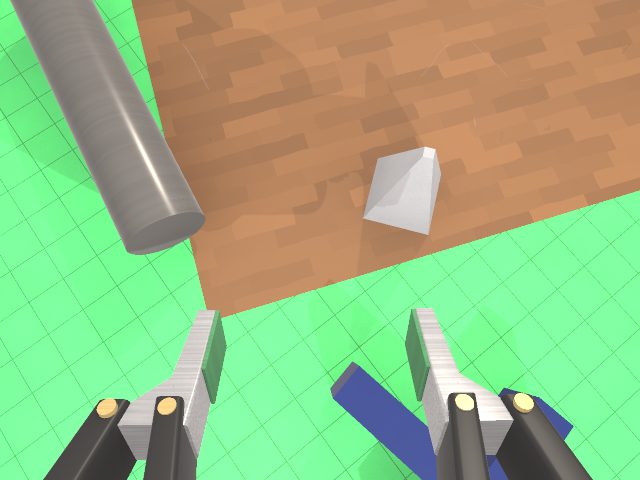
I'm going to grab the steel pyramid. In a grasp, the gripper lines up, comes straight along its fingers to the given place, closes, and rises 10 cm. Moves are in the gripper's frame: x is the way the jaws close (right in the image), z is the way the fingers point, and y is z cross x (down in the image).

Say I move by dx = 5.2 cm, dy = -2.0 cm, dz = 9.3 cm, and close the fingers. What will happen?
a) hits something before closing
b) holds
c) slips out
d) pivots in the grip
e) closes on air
b
